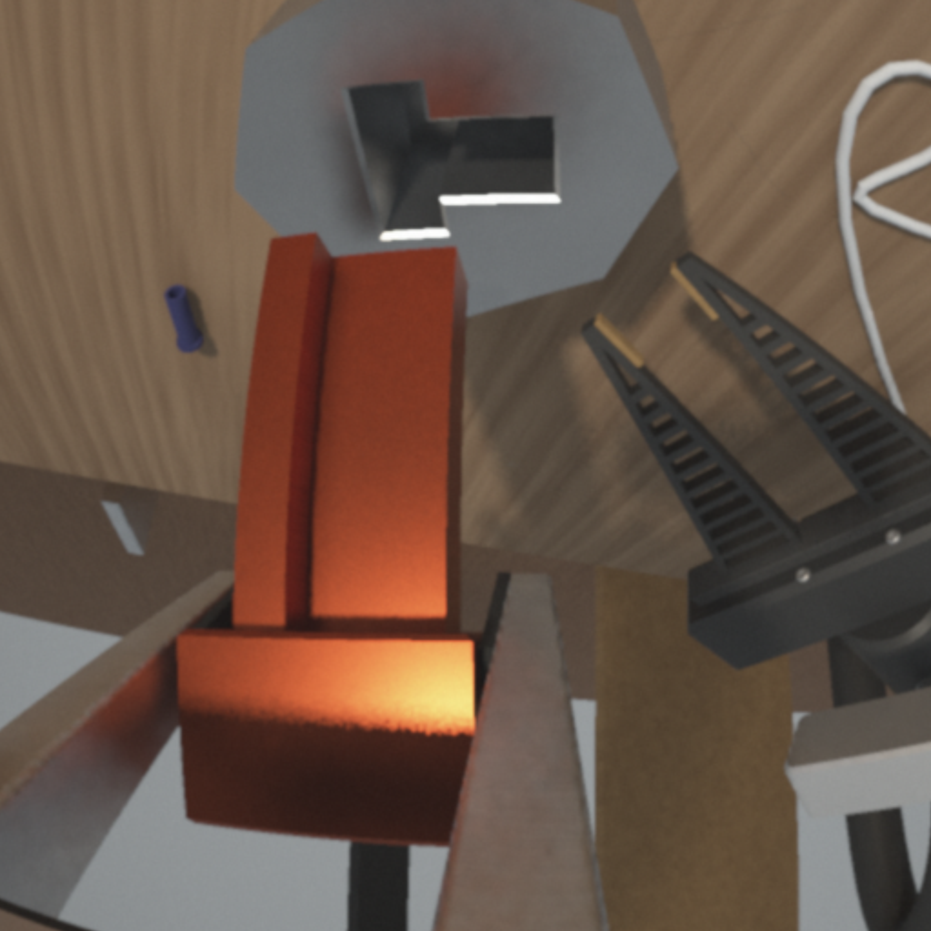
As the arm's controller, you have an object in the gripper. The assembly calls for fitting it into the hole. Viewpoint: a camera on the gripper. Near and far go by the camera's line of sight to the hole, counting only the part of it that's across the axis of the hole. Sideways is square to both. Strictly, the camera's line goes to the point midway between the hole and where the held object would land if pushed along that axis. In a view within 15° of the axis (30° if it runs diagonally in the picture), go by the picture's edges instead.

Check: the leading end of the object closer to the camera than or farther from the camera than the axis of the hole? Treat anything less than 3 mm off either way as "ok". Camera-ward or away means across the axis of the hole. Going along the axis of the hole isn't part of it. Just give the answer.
Farther
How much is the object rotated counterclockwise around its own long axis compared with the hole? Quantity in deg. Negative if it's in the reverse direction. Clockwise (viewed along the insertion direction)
0
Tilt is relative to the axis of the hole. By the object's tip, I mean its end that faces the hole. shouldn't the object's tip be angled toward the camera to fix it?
no
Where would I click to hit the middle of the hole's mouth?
[458, 162]
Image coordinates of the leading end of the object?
[379, 271]
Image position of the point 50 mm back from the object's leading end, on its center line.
[362, 524]
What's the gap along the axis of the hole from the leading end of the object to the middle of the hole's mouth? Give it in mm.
18.2 mm
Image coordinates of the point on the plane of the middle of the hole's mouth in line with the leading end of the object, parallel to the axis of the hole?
[395, 213]
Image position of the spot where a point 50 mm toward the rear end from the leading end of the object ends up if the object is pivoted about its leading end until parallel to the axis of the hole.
[329, 499]
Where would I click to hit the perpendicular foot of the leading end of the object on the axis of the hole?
[445, 219]
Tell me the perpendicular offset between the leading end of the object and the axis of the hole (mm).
19.5 mm
